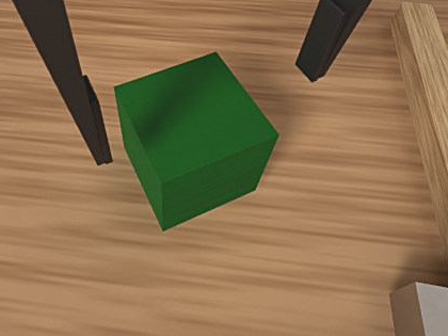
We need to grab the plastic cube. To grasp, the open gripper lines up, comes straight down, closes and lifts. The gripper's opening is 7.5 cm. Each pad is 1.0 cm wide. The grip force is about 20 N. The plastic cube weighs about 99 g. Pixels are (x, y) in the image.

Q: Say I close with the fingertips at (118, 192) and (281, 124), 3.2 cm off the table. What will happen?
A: It's held firmly, and lifts cleanly.
